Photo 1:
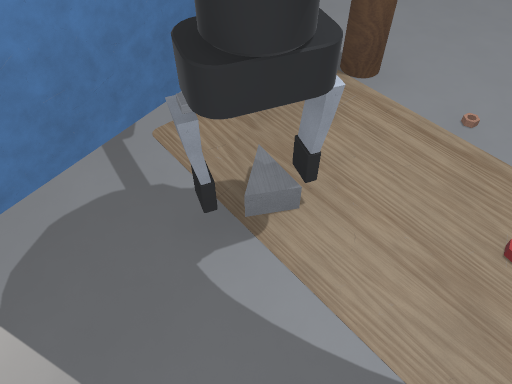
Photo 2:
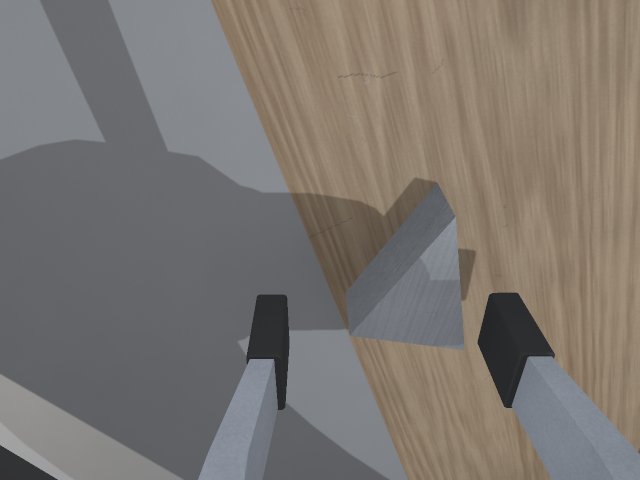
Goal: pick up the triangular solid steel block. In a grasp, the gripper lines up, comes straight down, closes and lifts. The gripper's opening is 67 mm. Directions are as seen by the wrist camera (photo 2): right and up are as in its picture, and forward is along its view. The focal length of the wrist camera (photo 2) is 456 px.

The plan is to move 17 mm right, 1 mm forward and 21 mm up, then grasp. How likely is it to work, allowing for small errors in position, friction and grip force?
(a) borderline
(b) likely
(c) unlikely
b

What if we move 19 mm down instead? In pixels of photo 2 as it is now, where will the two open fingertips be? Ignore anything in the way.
(288, 374) and (482, 373)
